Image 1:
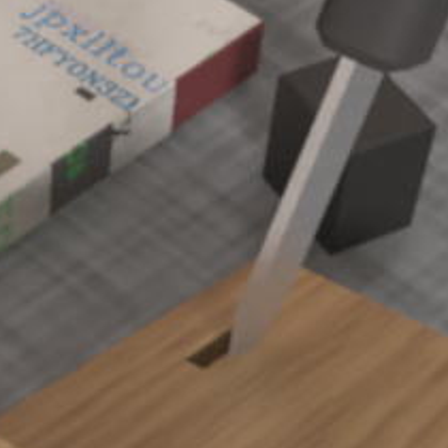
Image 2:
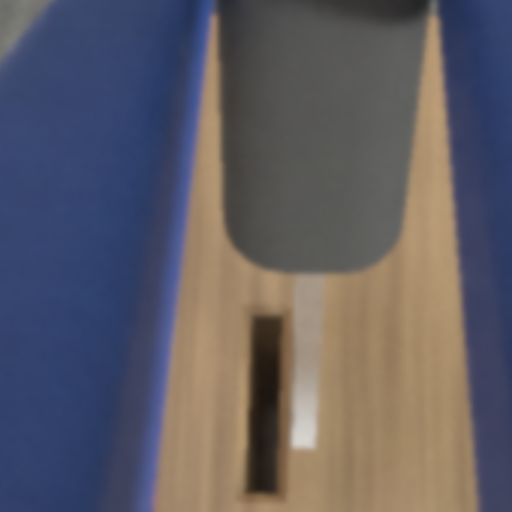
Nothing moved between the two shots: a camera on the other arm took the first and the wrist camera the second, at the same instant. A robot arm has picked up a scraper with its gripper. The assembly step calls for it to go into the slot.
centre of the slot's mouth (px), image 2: [264, 400]
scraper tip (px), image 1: [241, 351]
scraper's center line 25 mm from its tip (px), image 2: [308, 287]
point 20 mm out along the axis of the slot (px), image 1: [257, 229]
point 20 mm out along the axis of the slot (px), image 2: [258, 342]

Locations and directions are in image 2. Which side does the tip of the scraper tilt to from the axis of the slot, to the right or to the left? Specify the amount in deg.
1.3° left
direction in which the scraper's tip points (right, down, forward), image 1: [-0.32, 0.85, 0.43]
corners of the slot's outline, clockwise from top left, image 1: [183, 356], [231, 324], [249, 333], [202, 366]
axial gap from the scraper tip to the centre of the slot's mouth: 0.7 mm
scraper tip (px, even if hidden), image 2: [303, 394]
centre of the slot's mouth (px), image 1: [217, 345]
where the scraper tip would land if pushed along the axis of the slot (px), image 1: [240, 355]

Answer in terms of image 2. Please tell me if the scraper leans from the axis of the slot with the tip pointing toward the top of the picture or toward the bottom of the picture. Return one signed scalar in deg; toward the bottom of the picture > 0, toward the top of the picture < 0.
6.7

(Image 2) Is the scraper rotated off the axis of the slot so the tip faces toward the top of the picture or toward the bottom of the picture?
down
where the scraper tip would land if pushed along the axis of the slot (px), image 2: [303, 396]
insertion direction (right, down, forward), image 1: [-0.25, 0.82, 0.51]

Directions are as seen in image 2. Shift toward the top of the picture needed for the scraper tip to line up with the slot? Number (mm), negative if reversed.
-0.3

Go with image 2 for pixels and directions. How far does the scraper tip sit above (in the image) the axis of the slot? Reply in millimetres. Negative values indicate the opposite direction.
0.3
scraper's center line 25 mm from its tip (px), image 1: [304, 203]

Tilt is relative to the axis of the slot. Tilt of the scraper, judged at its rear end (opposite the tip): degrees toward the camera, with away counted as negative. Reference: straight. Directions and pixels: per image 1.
-6.0°
